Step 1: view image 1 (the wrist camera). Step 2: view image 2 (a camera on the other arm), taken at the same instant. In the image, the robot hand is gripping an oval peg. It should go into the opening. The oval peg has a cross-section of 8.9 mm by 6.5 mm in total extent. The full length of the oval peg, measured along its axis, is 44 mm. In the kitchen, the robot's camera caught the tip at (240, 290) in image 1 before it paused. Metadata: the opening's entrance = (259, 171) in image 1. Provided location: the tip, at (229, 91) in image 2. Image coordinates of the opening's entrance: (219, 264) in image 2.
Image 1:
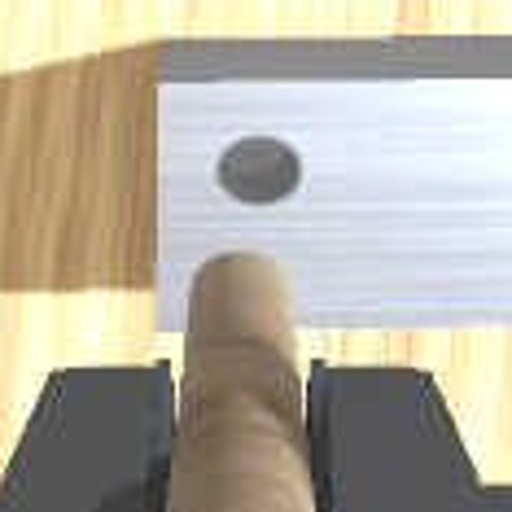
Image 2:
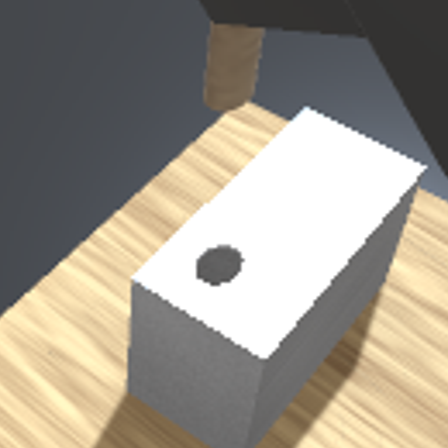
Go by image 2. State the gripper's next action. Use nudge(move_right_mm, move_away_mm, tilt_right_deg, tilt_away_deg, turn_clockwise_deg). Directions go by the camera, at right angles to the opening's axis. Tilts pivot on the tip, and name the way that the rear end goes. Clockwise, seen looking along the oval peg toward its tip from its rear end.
nudge(2.3, 4.0, 0, 4, 0)

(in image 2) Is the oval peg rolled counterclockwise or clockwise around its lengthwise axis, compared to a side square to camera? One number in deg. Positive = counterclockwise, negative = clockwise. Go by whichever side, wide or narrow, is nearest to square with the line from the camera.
-29.2
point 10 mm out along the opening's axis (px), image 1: (265, 193)
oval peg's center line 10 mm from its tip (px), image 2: (236, 36)
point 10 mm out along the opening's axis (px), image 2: (224, 226)
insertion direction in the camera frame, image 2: [-0.06, 0.66, 0.75]
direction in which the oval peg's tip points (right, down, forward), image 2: [-0.05, 0.61, 0.79]
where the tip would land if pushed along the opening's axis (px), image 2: (203, 280)
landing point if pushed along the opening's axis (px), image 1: (220, 170)

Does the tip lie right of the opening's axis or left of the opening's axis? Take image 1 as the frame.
left
